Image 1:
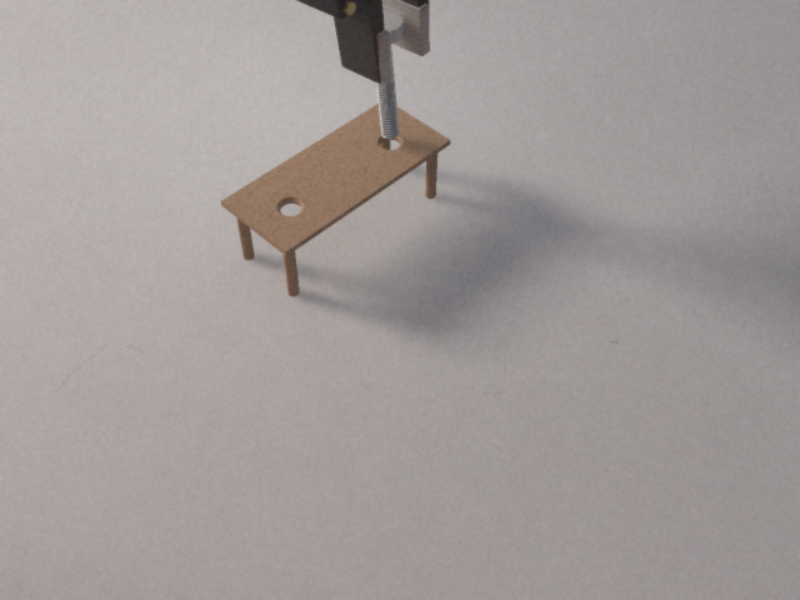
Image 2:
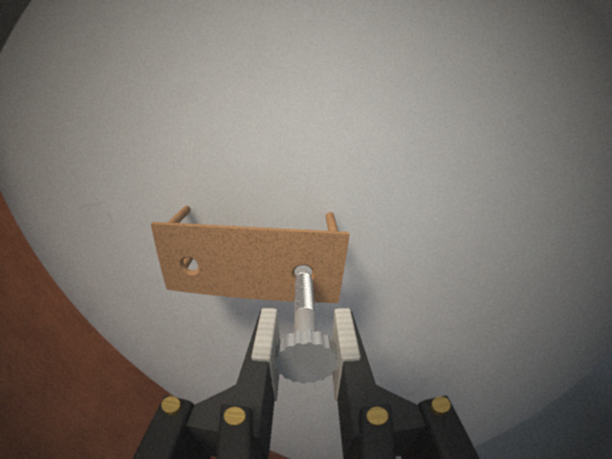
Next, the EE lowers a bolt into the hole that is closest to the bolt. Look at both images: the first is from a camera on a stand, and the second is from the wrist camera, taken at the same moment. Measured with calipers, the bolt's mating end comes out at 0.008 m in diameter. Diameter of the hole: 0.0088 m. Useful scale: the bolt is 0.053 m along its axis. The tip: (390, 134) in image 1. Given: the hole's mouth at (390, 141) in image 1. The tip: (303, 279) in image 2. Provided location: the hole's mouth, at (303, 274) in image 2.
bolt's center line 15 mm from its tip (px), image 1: (387, 104)
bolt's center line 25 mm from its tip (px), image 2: (304, 310)
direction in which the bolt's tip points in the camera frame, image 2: [-0.02, -0.32, 0.95]
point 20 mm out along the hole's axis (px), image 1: (390, 104)
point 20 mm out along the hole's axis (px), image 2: (303, 301)
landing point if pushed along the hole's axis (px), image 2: (303, 274)
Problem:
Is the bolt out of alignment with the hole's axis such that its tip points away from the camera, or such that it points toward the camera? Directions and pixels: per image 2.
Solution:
away
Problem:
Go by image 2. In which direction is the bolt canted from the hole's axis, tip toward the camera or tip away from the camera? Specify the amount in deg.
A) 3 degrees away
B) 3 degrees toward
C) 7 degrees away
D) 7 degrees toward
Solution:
C
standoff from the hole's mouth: 4 mm
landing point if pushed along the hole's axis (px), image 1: (390, 141)
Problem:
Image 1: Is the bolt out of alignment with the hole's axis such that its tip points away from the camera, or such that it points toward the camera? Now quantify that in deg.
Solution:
5 degrees toward
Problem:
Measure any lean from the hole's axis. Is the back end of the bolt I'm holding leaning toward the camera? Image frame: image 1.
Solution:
No.
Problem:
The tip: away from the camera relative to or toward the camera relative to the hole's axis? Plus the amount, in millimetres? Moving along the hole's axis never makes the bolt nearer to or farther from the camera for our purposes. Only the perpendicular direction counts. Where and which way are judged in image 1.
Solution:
0 mm
